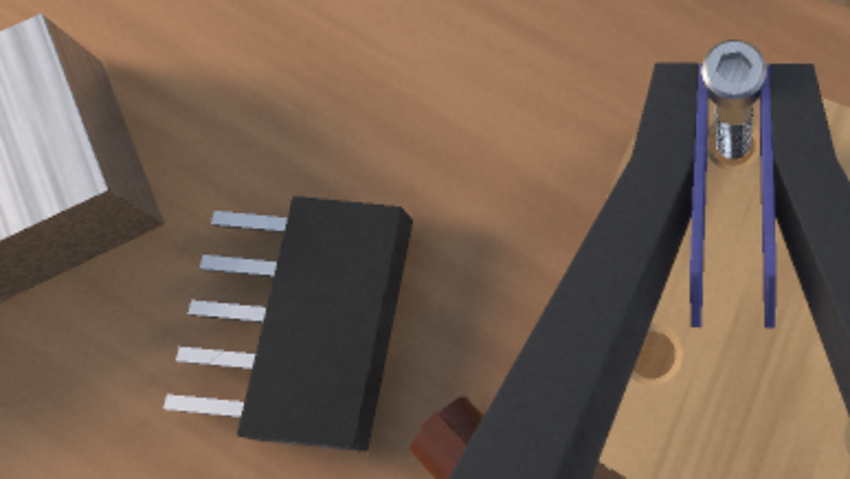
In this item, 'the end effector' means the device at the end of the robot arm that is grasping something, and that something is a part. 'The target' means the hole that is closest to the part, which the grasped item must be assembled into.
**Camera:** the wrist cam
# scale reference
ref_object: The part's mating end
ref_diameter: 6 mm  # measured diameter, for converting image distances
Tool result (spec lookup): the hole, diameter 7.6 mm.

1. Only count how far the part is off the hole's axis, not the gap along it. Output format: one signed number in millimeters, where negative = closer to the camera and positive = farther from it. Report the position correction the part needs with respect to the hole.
1
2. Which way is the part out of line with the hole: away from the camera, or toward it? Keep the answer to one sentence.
It is out of line toward the camera.
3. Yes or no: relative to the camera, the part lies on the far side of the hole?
No
